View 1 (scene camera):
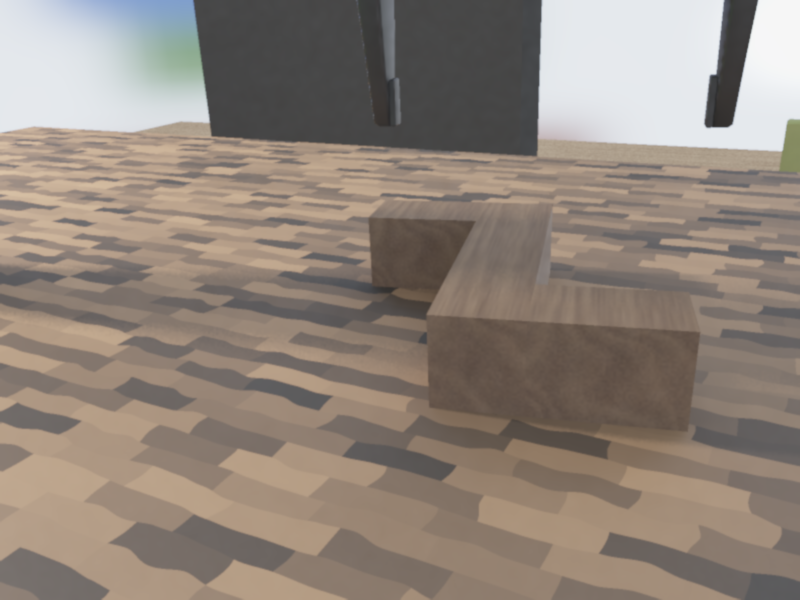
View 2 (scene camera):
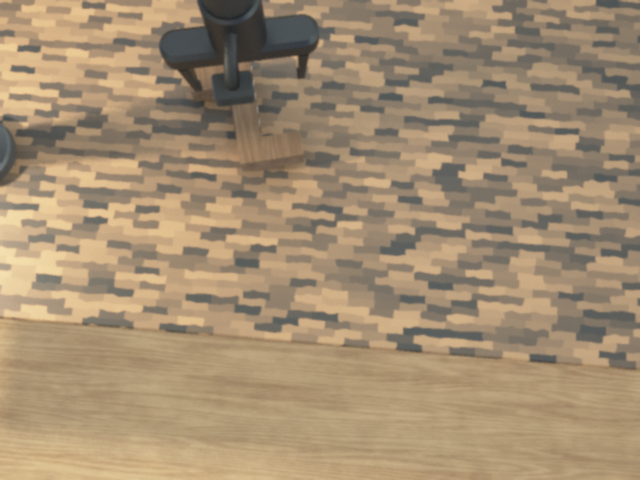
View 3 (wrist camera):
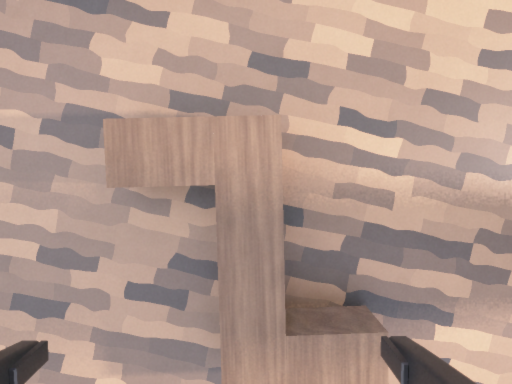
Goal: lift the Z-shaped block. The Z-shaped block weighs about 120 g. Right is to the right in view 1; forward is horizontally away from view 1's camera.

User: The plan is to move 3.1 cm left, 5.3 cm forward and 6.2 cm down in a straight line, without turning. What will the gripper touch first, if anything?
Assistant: Nothing
